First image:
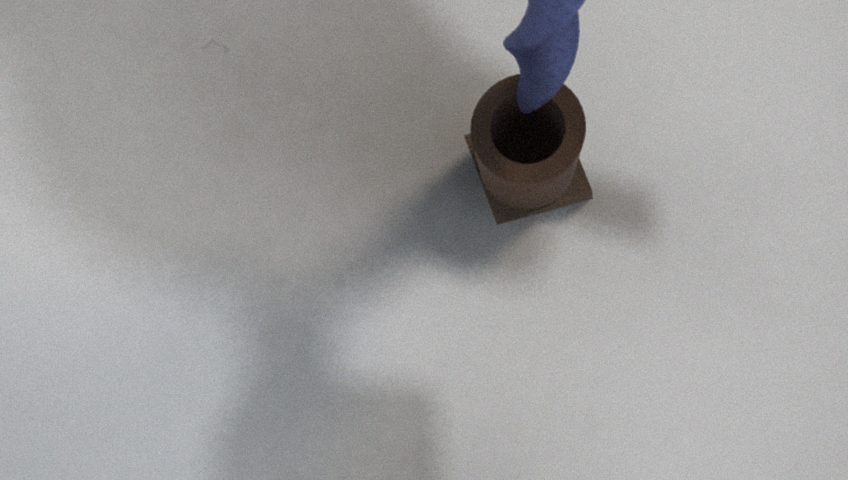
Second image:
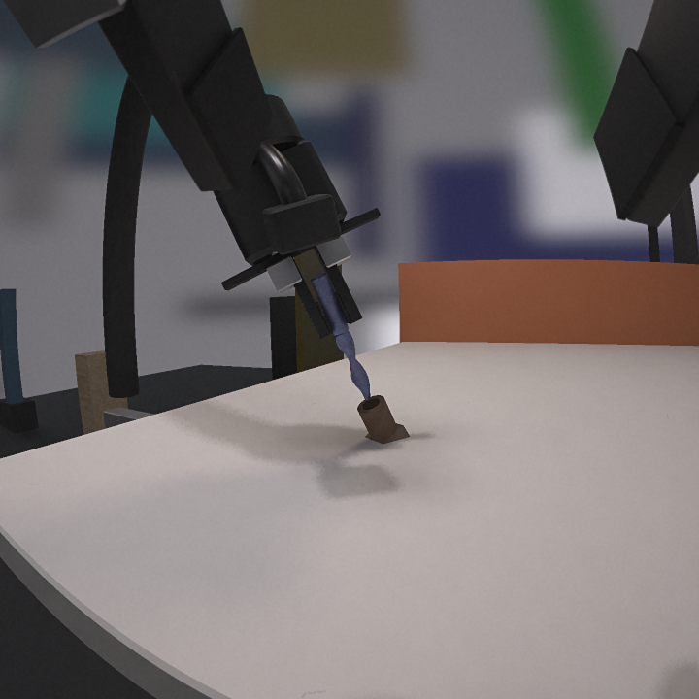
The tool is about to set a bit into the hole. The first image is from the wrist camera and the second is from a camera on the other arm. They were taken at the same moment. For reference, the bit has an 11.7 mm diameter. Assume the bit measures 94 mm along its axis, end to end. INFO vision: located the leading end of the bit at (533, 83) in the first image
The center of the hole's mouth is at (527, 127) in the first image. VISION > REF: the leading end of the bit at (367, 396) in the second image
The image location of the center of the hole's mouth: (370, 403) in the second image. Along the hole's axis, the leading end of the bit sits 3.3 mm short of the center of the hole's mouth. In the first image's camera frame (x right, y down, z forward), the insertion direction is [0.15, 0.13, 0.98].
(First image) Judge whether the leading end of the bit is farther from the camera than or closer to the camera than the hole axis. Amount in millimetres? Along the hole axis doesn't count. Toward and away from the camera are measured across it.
farther, 7.2 mm
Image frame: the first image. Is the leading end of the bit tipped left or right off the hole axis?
left
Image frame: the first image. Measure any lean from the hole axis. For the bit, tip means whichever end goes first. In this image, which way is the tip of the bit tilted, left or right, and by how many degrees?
Left, 3 degrees
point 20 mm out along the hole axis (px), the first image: (528, 88)
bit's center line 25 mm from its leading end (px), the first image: (544, 19)
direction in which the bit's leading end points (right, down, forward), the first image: [0.10, 0.13, 0.99]
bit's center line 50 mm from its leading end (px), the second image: (342, 334)
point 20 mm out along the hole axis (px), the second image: (359, 380)
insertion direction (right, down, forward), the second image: [0.40, 0.85, 0.34]
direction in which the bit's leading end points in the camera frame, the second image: [0.36, 0.87, 0.33]
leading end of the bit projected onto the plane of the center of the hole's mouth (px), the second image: (368, 399)
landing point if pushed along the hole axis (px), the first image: (533, 89)
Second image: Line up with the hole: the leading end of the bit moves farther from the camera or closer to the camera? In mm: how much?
closer, 7.3 mm
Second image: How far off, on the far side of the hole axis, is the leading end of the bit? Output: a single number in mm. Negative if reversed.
7.3
